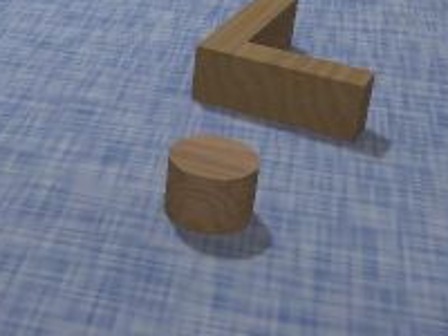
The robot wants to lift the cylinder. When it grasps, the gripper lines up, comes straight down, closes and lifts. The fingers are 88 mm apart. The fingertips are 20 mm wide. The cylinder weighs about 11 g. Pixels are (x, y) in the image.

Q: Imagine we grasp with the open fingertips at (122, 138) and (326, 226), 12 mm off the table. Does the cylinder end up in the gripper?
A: Yes
